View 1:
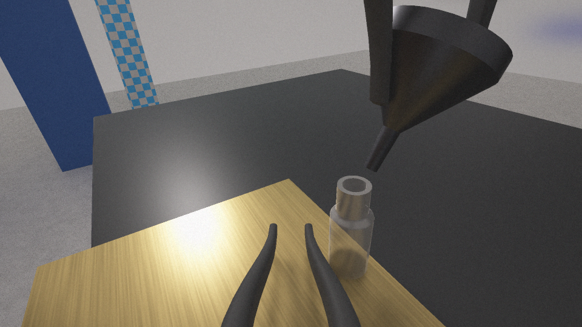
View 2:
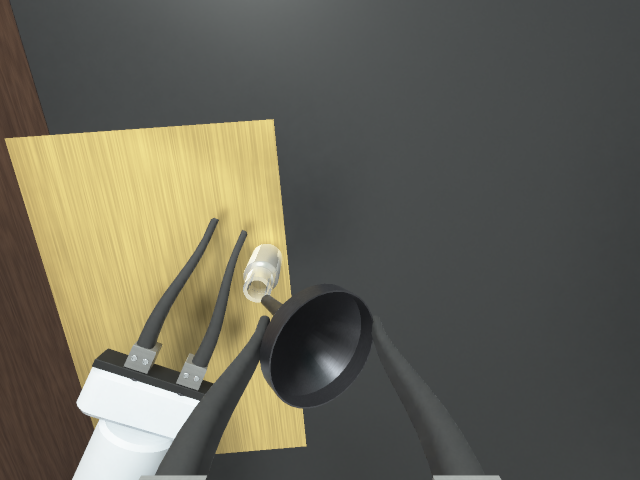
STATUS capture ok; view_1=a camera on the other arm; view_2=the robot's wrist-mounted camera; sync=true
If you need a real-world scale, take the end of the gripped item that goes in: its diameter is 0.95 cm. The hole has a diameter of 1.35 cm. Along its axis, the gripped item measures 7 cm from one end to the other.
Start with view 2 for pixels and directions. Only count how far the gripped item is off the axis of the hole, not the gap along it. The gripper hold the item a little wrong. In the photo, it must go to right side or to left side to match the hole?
Left side

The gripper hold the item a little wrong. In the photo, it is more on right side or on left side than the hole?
Right side

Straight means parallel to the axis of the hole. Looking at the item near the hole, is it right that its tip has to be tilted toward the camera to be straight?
Yes

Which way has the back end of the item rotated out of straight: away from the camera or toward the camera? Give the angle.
Toward the camera, 11.4°

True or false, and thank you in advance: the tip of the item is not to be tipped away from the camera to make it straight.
True

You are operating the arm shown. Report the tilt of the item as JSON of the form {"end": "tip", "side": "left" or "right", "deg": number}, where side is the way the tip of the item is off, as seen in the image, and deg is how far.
{"end": "tip", "side": "left", "deg": 28.7}
